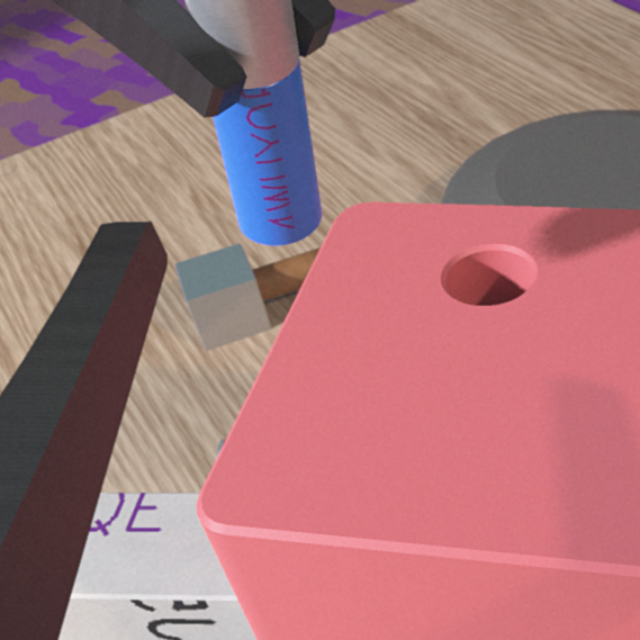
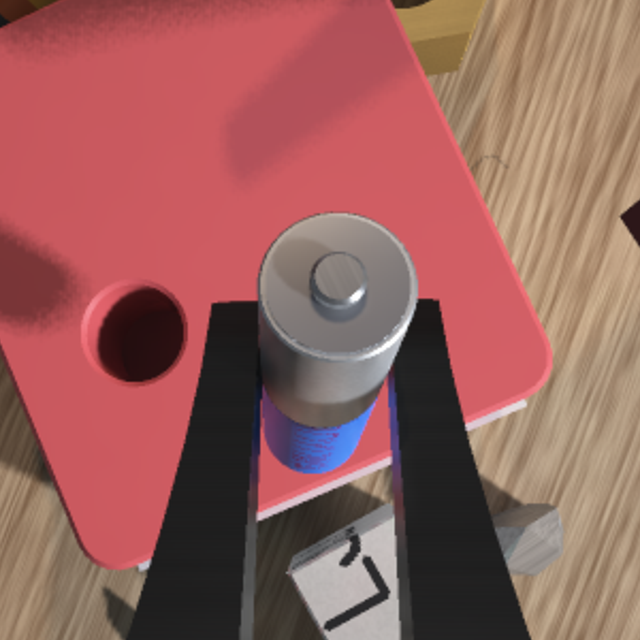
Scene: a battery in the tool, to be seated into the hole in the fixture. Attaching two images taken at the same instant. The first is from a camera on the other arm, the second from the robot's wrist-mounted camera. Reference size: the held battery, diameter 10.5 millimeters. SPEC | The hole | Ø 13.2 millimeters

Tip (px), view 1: (280, 218)
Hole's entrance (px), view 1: (489, 273)
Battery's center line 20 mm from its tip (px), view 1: (255, 88)
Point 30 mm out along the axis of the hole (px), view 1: (466, 94)
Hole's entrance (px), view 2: (134, 332)
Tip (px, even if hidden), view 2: (311, 426)
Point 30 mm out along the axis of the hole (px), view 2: (77, 294)
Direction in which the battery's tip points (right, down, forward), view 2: [0.04, 0.23, 0.97]
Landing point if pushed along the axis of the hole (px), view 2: (313, 432)
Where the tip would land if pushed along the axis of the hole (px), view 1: (316, 342)
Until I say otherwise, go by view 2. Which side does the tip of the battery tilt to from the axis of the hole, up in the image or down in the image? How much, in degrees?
10.1° down
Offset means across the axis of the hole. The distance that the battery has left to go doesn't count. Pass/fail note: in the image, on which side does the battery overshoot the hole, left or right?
Right
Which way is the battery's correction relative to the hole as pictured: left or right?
Left
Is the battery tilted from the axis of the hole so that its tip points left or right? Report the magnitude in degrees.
3.0° left
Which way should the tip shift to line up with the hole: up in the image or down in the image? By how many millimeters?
13.5 mm up
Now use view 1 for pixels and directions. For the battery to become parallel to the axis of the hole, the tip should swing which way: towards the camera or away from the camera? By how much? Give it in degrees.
9.3° towards
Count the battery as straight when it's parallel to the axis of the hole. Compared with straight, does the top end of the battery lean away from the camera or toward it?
toward
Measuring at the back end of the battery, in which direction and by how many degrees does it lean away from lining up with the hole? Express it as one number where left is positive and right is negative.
-5.0°
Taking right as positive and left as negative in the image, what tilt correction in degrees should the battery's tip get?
5.0°
